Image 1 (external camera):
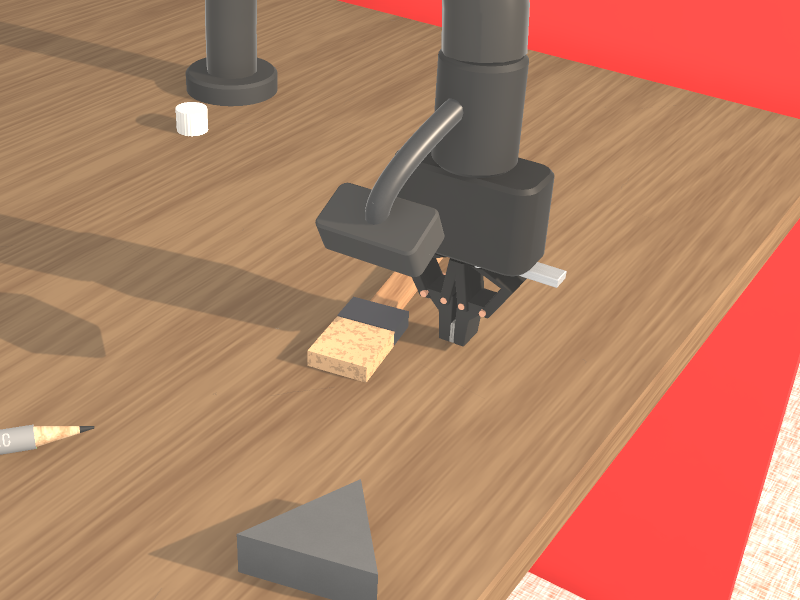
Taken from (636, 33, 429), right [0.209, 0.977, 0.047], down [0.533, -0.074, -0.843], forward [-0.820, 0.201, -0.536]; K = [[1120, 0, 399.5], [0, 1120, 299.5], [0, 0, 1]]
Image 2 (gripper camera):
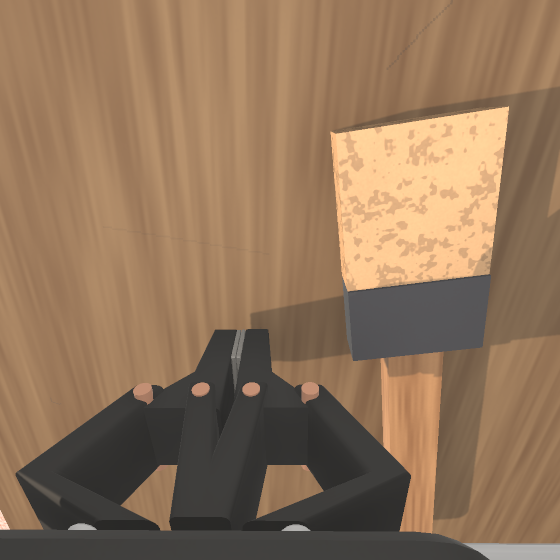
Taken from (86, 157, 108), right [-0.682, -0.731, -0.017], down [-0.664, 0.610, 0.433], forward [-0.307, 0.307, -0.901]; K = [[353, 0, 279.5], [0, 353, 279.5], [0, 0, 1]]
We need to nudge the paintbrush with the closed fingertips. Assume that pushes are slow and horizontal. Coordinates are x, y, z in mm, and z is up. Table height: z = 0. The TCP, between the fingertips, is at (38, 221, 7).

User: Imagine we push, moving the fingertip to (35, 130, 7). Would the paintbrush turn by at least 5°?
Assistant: Yes
